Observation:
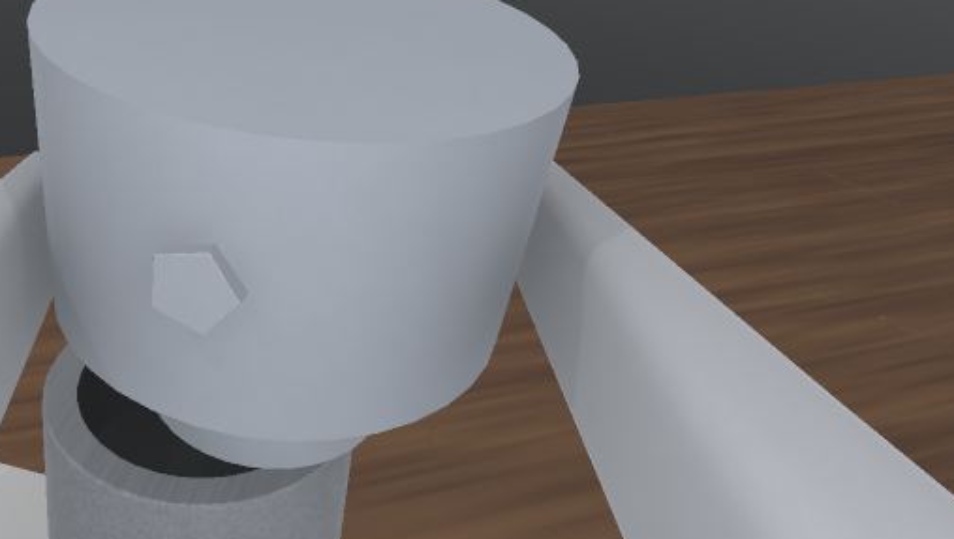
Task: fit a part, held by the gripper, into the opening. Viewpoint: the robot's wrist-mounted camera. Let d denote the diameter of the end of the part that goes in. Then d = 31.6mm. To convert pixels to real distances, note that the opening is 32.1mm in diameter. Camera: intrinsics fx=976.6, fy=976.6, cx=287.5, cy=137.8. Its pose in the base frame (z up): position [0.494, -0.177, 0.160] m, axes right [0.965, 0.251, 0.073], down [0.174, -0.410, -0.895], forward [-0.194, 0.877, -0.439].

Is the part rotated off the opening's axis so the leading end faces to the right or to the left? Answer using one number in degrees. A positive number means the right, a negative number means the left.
-1.1
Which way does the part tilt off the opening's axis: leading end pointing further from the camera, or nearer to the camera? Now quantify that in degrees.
Nearer, 0.7°
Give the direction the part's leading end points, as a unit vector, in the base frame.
[-0.02, -0.02, -1.00]
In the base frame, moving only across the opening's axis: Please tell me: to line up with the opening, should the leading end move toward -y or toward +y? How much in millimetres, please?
-y, 1 mm
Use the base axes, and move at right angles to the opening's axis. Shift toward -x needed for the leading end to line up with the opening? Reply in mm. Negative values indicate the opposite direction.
+8
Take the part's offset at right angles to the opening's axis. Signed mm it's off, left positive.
-8 mm
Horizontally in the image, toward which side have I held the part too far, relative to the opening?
The right.
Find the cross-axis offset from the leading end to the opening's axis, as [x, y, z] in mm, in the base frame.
[-8.2, -1.5, 0.0]
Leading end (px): [267, 383]
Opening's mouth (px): [202, 385]
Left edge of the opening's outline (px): [79, 378]
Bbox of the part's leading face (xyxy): [150, 314, 382, 468]
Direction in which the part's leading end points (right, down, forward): [-0.09, 0.90, 0.43]
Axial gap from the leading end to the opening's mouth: 2 mm
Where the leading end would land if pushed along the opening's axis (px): [266, 392]
